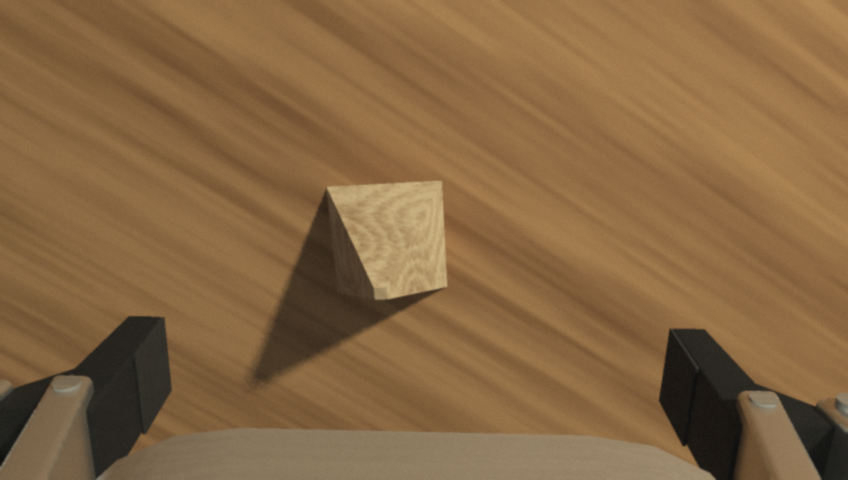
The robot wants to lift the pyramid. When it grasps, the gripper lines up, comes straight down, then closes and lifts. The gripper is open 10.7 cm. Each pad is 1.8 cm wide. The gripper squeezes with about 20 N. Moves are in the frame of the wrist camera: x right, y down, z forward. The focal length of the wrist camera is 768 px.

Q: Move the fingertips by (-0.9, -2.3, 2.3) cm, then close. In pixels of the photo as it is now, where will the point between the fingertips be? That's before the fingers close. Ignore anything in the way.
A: (380, 252)

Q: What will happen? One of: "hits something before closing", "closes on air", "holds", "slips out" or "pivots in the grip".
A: holds

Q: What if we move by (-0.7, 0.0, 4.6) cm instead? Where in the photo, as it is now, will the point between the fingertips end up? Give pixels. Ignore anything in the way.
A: (393, 333)

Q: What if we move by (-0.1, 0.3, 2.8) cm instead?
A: (413, 353)

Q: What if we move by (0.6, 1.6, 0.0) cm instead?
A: (442, 433)

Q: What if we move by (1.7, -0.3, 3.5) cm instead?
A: (483, 327)

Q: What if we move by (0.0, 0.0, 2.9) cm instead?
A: (417, 341)

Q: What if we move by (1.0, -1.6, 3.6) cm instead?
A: (455, 276)

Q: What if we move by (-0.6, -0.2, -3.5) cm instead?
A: (376, 382)
